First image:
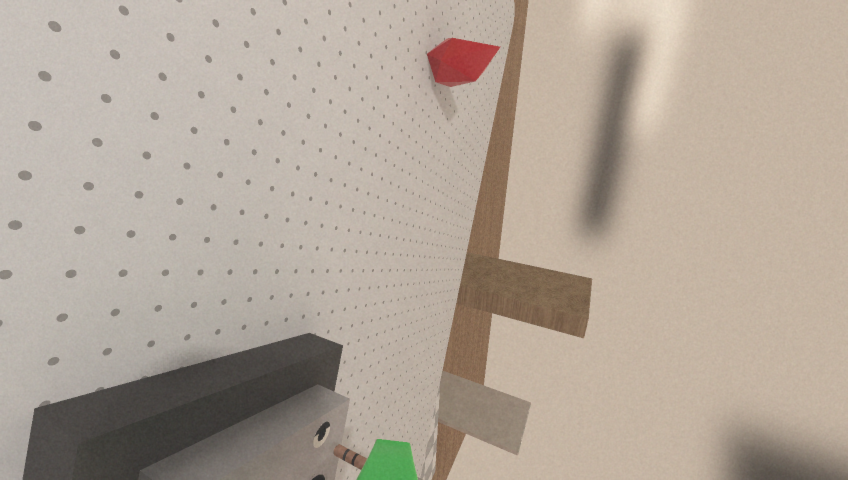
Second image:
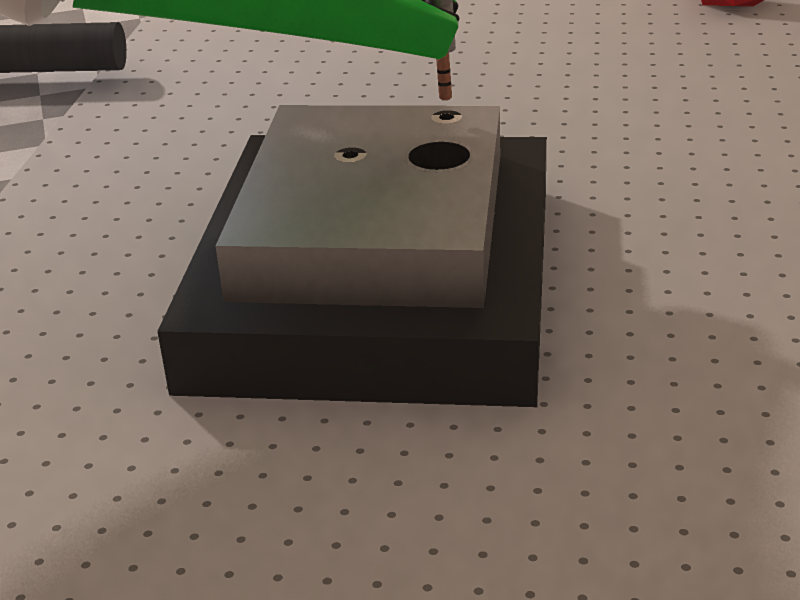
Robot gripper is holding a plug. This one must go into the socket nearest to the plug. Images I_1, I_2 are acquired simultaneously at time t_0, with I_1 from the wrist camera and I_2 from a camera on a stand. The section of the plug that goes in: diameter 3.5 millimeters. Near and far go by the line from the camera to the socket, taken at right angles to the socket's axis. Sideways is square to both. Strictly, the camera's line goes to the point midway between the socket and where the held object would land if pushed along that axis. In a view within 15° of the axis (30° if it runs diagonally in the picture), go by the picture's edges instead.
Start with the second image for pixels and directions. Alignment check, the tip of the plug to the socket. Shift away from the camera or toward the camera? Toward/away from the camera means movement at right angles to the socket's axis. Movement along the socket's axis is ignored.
Away

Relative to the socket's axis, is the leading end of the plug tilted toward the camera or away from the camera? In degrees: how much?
Toward, 2°
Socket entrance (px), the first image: [321, 434]
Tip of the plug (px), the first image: [336, 449]
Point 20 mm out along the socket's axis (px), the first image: [371, 460]
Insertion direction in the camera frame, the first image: [-0.90, -0.19, 0.40]
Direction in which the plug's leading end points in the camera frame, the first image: [-0.89, -0.16, 0.43]
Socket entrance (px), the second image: [446, 117]
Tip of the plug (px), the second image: [445, 98]
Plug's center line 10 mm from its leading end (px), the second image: [443, 63]
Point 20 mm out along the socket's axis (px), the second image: [444, 47]
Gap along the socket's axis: 6.4 mm
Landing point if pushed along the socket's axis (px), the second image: [446, 120]
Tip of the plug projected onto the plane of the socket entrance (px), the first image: [320, 441]
